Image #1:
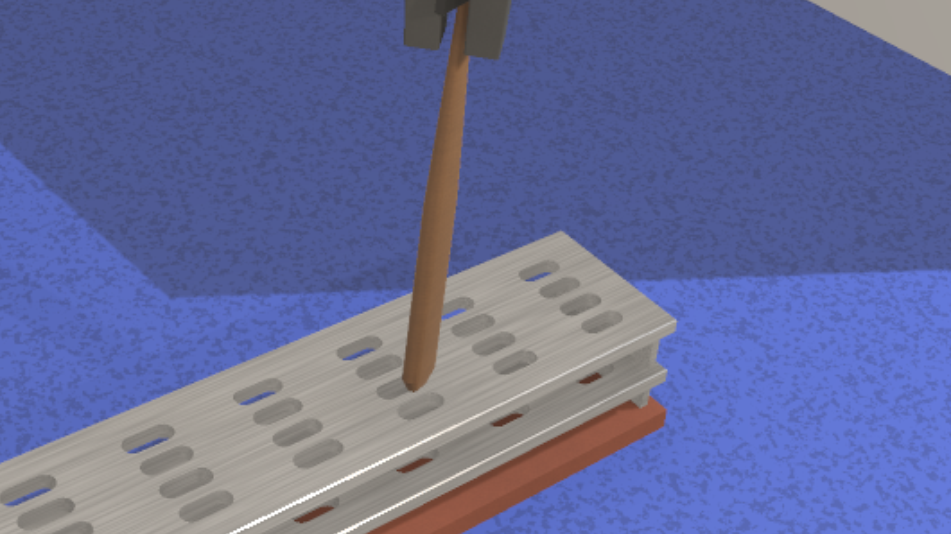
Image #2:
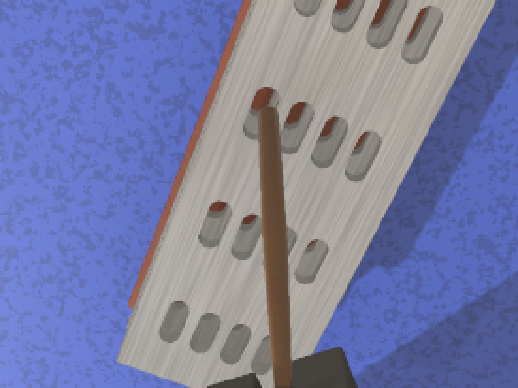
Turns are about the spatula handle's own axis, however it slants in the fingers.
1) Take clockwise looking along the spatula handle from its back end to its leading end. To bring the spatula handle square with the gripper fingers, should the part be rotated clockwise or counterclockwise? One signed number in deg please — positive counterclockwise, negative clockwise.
18.2

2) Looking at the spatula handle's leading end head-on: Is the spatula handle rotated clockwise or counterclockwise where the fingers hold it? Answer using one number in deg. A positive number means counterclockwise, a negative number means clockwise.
18.2

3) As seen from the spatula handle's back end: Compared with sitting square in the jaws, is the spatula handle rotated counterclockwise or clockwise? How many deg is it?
Clockwise, 18.2°

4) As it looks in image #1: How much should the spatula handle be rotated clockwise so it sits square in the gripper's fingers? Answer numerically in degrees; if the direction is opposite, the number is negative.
-18.2
